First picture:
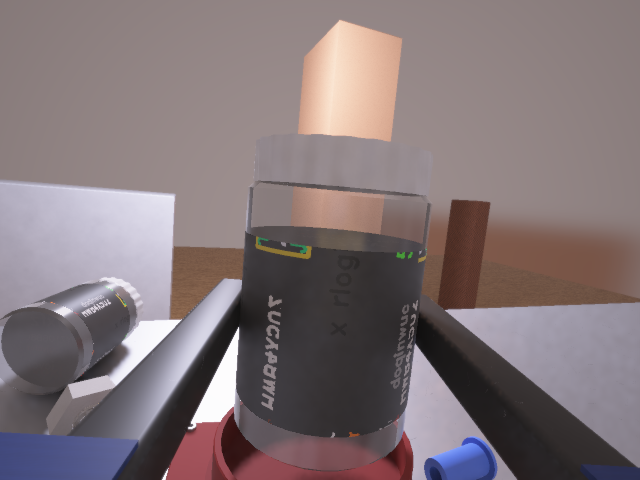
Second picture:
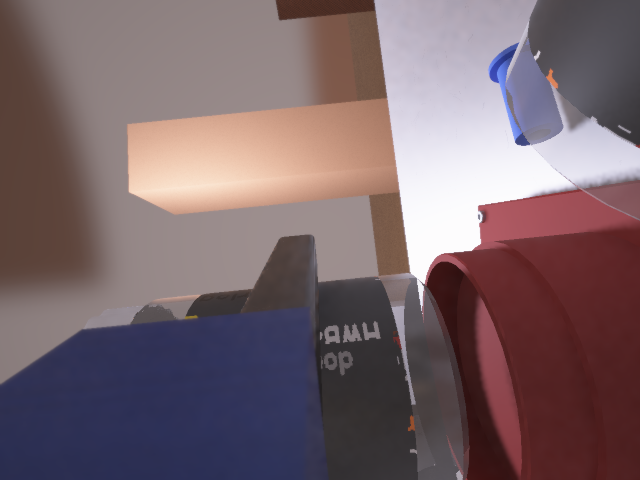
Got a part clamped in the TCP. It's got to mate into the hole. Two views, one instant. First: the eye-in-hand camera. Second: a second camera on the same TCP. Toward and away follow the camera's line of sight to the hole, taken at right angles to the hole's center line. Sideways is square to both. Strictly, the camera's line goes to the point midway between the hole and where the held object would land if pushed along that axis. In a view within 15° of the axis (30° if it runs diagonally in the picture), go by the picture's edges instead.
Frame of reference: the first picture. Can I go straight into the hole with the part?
Yes. It's lined up and straight, so push it straight in.
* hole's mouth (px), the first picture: (314, 433)
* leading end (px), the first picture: (318, 412)
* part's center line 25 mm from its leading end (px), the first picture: (325, 342)
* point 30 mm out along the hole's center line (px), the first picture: (322, 351)
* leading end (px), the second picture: (428, 373)
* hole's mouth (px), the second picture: (457, 371)
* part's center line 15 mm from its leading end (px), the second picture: (375, 379)
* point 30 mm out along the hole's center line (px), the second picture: (352, 382)
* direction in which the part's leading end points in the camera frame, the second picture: [0.99, -0.10, 0.00]
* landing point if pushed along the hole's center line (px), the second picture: (458, 370)
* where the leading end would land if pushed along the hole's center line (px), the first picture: (316, 435)
